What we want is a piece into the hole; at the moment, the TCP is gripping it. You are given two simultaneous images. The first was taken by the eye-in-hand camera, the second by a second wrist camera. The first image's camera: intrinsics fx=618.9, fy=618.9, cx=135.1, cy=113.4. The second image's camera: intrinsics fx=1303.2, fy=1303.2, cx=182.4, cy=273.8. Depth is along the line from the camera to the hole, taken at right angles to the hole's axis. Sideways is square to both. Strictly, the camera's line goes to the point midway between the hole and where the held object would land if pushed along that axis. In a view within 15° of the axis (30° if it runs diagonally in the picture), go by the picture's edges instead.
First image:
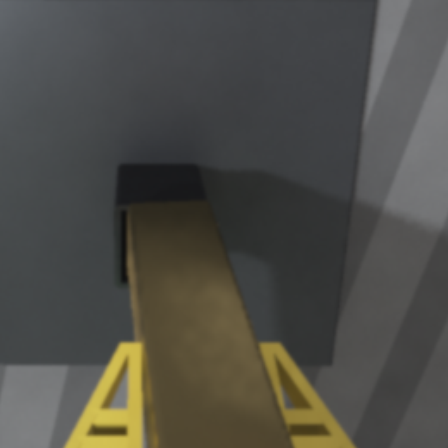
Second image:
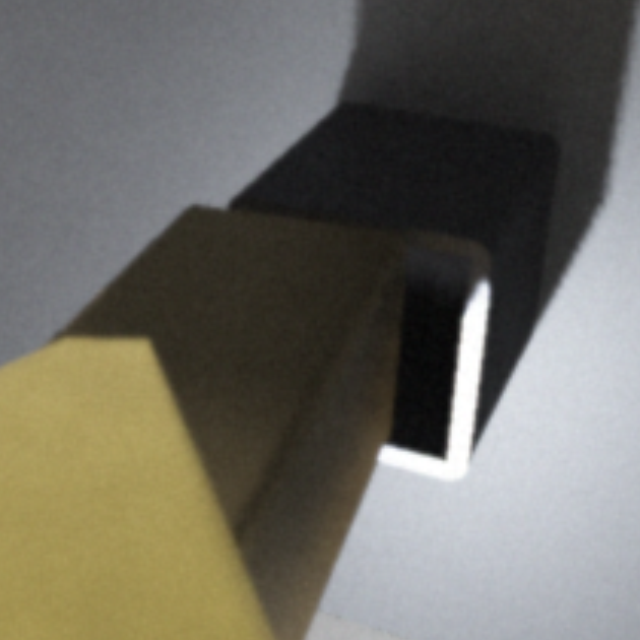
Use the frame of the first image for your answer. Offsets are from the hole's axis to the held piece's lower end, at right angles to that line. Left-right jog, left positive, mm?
2.1 mm

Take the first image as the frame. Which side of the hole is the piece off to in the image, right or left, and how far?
Right, 2.1 mm

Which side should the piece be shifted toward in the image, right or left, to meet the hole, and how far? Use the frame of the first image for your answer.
Left, 2.1 mm

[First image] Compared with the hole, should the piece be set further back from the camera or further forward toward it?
Further back

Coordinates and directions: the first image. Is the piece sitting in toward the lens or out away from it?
in

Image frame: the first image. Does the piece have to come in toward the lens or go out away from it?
out

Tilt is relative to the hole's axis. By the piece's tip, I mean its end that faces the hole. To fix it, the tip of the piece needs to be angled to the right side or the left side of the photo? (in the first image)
It needs to be angled to the right side.

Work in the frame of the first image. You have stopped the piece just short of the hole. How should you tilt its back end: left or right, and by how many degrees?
Left, 3.8°

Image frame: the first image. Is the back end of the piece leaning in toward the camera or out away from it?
away

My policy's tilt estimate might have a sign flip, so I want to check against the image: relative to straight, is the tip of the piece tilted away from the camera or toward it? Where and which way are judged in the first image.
The tip is tilted toward the camera.
